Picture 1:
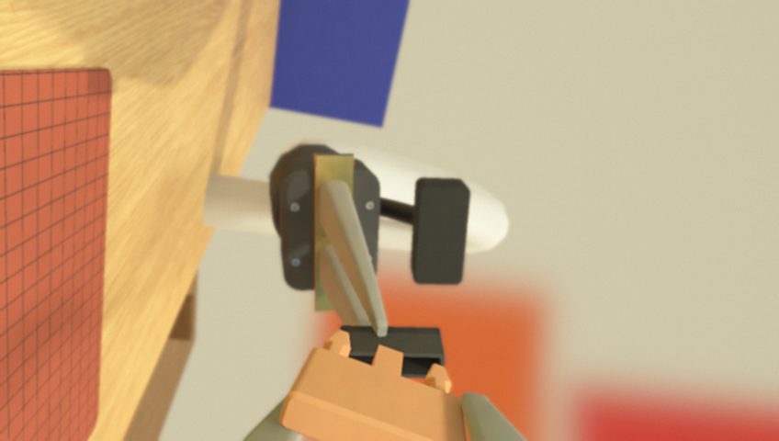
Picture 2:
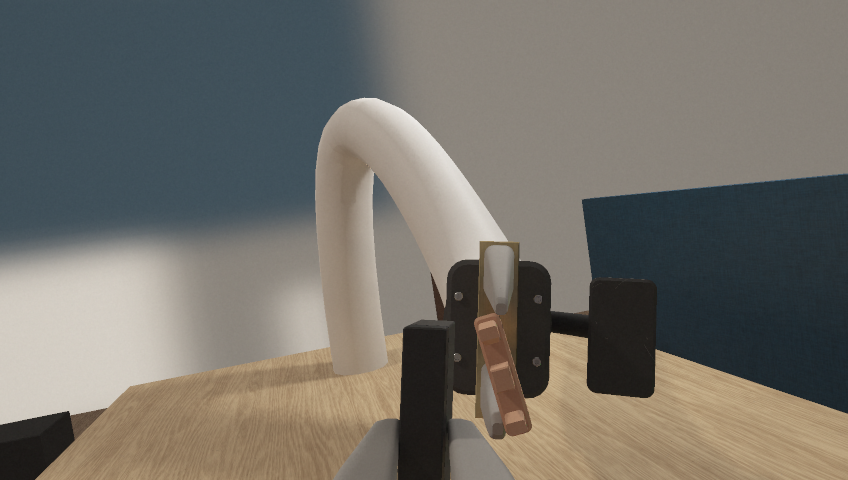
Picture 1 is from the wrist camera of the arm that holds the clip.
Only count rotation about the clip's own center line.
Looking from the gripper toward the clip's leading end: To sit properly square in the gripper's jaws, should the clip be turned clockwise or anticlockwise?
anticlockwise
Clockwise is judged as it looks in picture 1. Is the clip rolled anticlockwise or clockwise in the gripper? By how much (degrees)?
18° clockwise
